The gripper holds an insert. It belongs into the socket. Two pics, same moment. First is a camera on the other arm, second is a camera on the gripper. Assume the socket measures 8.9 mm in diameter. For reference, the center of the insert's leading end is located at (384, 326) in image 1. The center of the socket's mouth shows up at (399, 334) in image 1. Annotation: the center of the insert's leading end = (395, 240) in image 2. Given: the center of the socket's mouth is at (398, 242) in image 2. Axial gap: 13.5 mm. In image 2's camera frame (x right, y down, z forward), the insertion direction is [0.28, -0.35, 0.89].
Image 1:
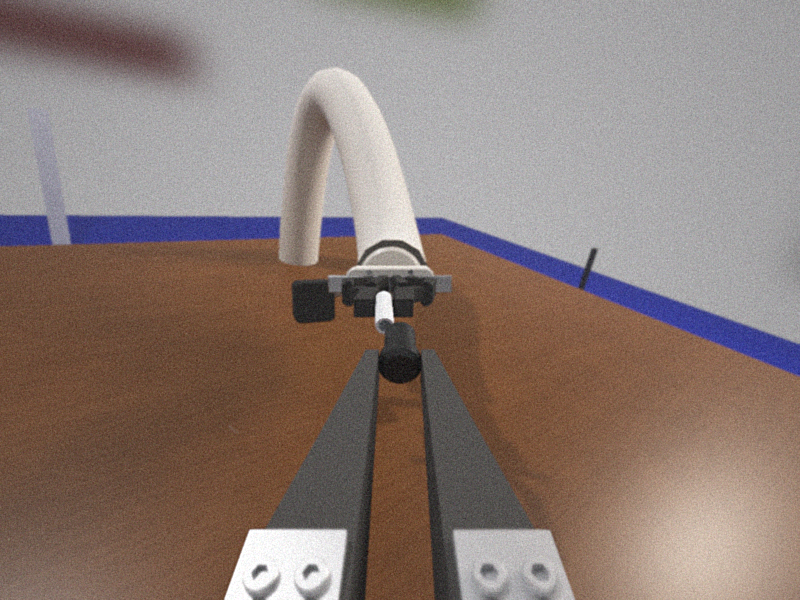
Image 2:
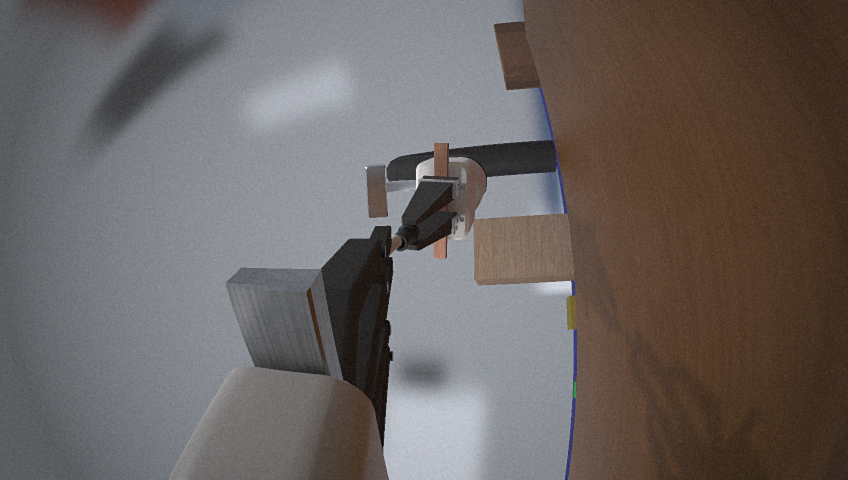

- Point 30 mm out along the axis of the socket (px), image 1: (399, 303)
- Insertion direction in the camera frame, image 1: [0.00, 0.42, -0.91]
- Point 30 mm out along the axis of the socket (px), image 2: (381, 260)
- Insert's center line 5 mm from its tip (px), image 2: (392, 243)
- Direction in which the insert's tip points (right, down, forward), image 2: [0.27, -0.30, 0.92]
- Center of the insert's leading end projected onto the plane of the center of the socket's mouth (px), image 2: (403, 233)
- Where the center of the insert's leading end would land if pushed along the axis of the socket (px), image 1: (383, 341)
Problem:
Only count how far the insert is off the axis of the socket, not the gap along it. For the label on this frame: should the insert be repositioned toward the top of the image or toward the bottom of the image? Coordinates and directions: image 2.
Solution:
Bottom
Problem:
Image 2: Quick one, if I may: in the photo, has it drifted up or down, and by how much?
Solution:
Up, 7 mm
